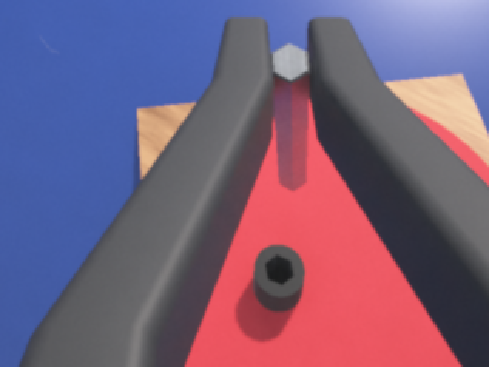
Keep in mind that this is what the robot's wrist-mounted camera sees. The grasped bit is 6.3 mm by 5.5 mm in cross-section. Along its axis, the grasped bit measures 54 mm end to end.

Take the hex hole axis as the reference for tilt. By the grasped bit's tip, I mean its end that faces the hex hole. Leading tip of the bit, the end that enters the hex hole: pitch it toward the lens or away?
Toward the lens

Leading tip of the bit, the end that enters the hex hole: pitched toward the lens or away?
Away

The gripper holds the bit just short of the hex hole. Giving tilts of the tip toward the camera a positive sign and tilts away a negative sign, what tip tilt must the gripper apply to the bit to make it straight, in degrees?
+13.0°

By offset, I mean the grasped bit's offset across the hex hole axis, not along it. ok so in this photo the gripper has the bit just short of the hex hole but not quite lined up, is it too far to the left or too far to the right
too far to the right

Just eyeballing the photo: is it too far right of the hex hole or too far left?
It's too far right.

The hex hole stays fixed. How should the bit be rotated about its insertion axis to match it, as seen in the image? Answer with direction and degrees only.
counterclockwise 7.5 degrees

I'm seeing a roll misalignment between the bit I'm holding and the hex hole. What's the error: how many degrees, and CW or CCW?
7.5° CW

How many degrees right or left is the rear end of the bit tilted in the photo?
2.2° left.
